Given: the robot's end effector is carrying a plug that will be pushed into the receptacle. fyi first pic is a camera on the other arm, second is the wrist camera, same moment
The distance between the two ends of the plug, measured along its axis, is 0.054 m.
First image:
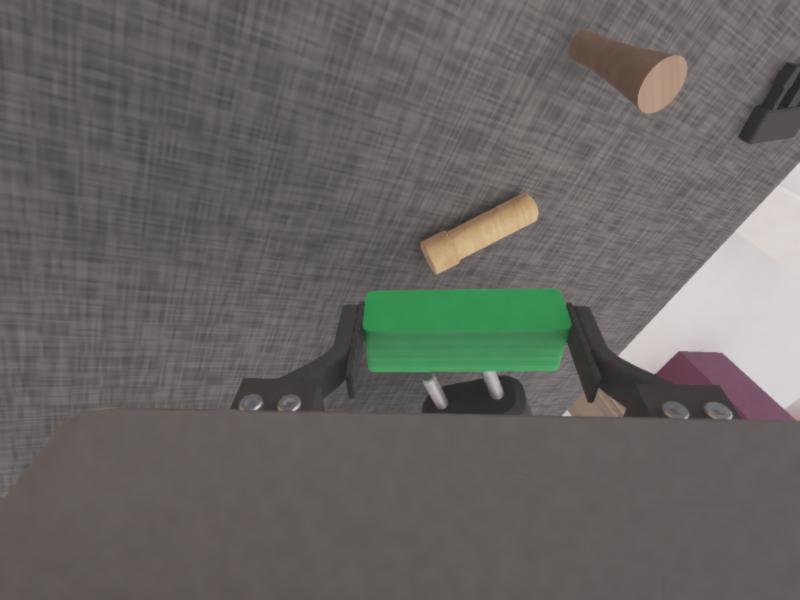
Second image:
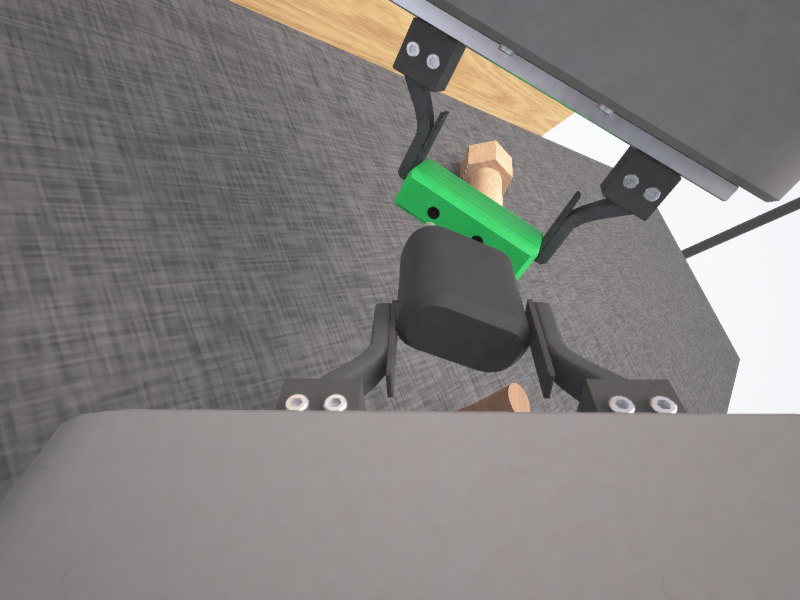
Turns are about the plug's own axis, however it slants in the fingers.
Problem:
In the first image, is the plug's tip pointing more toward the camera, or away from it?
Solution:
Toward
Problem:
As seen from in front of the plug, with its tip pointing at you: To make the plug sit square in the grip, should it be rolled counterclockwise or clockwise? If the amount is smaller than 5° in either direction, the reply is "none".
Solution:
Clockwise
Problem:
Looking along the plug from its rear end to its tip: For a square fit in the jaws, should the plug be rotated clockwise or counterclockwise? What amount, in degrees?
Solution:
26° counterclockwise
